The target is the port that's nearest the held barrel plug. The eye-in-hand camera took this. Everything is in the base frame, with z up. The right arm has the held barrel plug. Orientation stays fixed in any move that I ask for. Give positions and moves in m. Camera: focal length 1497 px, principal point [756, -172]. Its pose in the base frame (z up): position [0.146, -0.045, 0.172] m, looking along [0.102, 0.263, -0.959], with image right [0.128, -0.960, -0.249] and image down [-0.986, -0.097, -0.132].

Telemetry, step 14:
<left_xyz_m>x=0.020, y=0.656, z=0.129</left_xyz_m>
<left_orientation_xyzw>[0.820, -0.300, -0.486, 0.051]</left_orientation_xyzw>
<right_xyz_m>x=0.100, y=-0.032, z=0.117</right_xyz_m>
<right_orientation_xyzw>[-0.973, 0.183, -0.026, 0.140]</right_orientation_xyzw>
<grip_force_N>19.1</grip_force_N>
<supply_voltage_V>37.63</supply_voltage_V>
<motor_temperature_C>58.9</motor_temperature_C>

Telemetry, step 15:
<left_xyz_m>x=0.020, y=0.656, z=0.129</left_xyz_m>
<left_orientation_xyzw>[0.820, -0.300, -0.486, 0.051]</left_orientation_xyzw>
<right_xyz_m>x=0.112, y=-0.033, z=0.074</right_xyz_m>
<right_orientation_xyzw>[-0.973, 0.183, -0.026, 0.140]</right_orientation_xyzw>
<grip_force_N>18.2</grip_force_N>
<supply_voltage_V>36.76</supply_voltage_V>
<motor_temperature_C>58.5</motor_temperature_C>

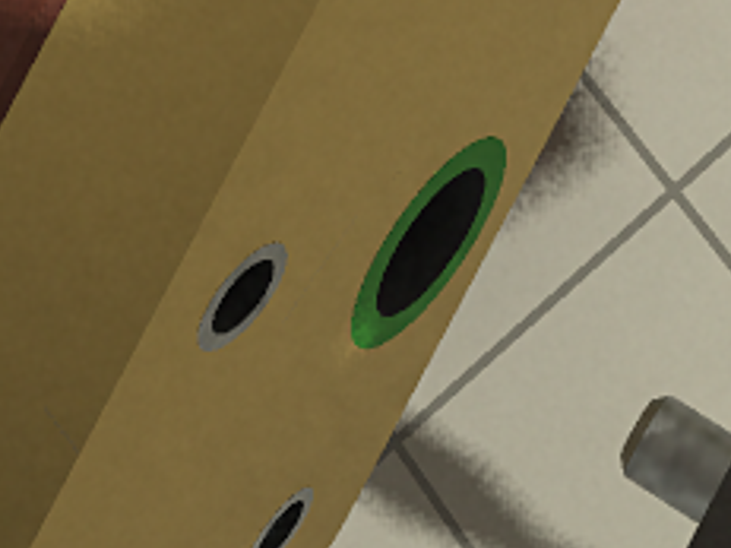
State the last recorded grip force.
18.2 N
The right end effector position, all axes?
x=0.112, y=-0.033, z=0.074
